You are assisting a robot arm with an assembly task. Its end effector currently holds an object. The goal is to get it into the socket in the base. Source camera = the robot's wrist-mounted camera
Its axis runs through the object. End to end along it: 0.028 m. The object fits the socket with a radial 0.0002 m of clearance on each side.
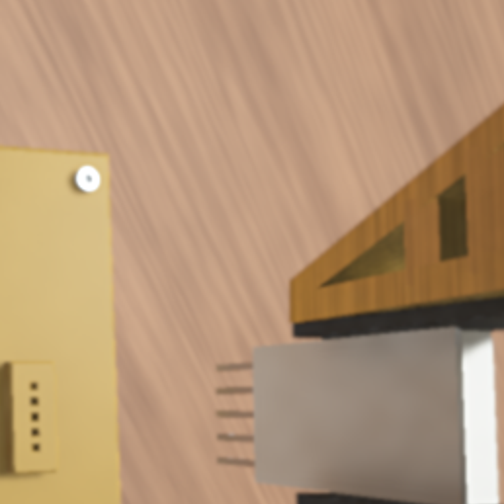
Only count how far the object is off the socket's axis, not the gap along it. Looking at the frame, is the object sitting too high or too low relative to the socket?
Too high
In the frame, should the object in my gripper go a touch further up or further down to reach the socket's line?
down
